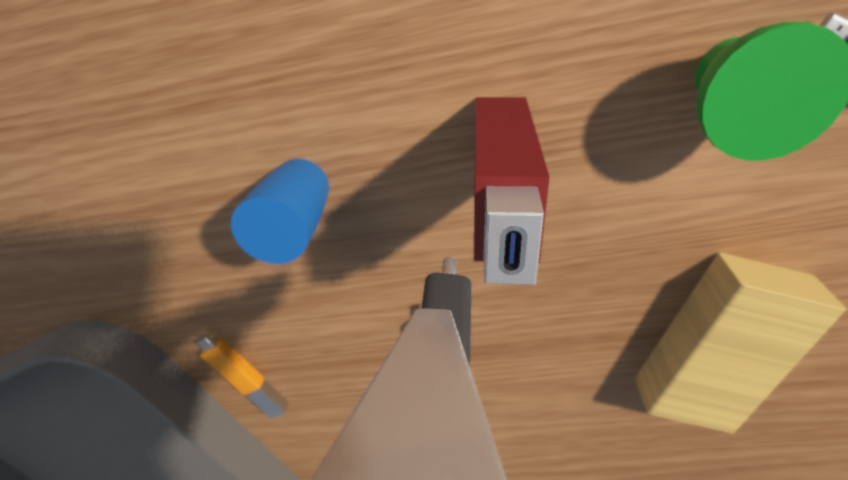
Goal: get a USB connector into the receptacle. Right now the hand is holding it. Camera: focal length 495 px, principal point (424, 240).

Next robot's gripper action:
Tilt the USB connector's tail end 4.1 deg nearer to the camera, pivoting on its tip. Roll it 5.9 deg anticlockwise, as seen from its tail end. Shift the USB connector 12 mm to the right and 5 mm nearer to the camera. Then guide it straight in.
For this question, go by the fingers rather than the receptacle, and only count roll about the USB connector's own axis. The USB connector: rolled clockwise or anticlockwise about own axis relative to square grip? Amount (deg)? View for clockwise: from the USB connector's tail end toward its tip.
5.9 deg clockwise
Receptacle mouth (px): (512, 251)
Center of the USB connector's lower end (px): (448, 273)
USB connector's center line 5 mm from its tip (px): (446, 291)
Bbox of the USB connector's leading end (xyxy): [440, 255, 456, 289]
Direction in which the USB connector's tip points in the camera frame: [0.09, -0.59, 0.80]
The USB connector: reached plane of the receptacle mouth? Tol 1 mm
Yes
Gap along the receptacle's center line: 0 mm
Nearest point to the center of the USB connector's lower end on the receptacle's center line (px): (512, 252)
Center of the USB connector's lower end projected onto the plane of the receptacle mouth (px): (448, 271)
